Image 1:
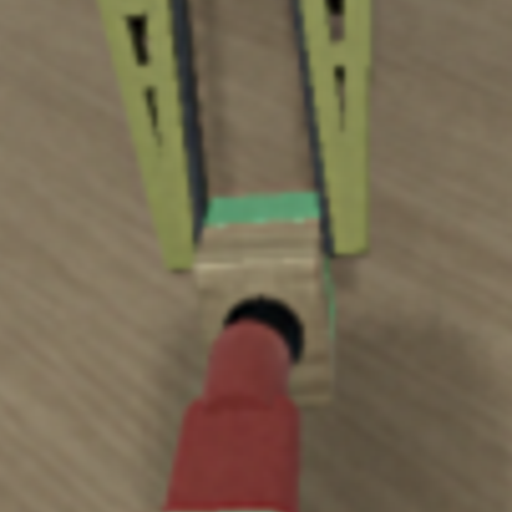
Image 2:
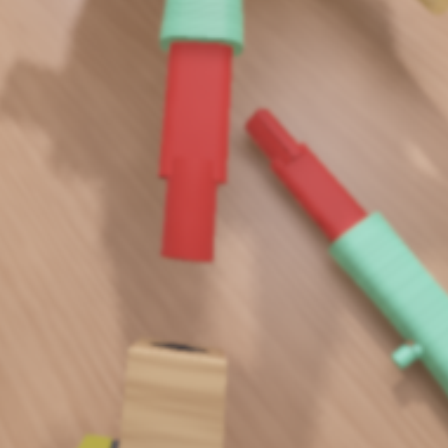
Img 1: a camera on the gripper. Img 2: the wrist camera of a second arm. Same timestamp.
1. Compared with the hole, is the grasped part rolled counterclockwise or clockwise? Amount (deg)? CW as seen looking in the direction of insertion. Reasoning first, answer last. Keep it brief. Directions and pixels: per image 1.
Across its tip, its midline runs from (212, 362) to (288, 358)
Matched to the hole, that would run from (212, 362) to (288, 358)
So it's rolled about 0°
So: 0 degrees
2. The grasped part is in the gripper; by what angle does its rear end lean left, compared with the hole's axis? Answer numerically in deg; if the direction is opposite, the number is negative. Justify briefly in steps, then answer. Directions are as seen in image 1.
Tip at (250, 360)
20 mm back along its center line: (236, 464)
If it were straight, that would be at (235, 459)
The difference has a component of 2.1 px right
At about 11.44 px/mm, that's 2.1 / 11.44 = 0.2 mm
Its rear end leans asin(0.2 / 20) = 1° that way, so its tip points left
So: -1
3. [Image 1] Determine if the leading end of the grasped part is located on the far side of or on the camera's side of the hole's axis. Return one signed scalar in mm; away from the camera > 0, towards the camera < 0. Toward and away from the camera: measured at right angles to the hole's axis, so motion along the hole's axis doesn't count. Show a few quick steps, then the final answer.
Image 1: tip at (250, 360), hole at (263, 336)
Image 2: tip at (186, 260), hole at (179, 347)
Let g be the gap along the axis, d the offset away from image 1's camera, and s the offset to the right in image 1
s ≈ -1.1 mm
In image 1 it looks 2.5 mm out along the axis: 0.4 g + 0.92 d + 0.01 s = 2.5
In image 2 it looks 12.5 mm out along the axis: 1.0 g + 0.09 d + 0.03 s = 12.5
Solving: g = 12.8 mm, d = -2.8 mm
So: -2.8
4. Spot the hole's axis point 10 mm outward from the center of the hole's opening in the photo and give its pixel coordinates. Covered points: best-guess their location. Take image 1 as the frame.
(258, 376)
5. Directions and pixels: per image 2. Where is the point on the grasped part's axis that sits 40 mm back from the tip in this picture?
(202, 26)
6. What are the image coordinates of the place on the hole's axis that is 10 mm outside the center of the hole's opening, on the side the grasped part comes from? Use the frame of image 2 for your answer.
(183, 278)
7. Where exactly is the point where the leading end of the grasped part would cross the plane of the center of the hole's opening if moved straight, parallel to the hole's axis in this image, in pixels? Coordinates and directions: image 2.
(180, 349)
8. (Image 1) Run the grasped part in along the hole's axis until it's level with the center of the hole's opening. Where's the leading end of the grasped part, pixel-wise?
(257, 310)
